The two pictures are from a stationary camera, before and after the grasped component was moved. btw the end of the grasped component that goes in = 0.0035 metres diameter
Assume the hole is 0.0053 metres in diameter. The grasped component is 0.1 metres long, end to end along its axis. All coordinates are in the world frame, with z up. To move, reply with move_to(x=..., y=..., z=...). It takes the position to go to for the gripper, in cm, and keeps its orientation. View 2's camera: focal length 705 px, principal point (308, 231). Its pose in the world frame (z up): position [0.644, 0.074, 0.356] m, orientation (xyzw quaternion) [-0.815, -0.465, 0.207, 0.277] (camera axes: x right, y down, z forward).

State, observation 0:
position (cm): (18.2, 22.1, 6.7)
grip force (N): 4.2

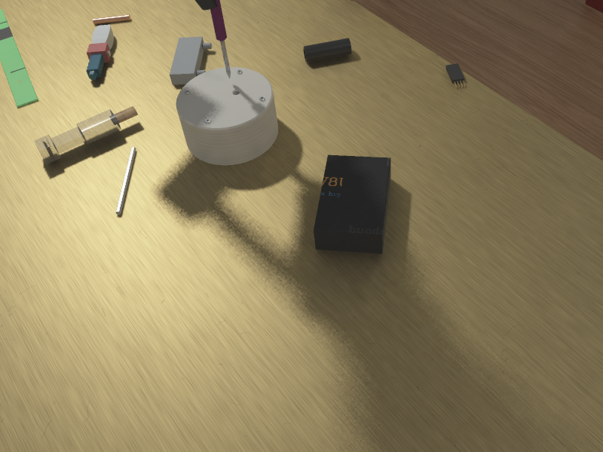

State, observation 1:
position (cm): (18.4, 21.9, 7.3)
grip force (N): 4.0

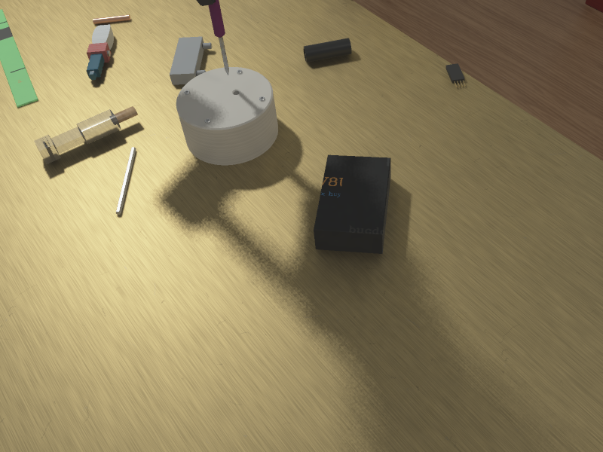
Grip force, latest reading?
4.0 N
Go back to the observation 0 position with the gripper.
move_to(x=18.2, y=22.1, z=6.7)
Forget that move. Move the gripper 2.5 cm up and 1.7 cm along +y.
move_to(x=18.4, y=23.6, z=9.8)
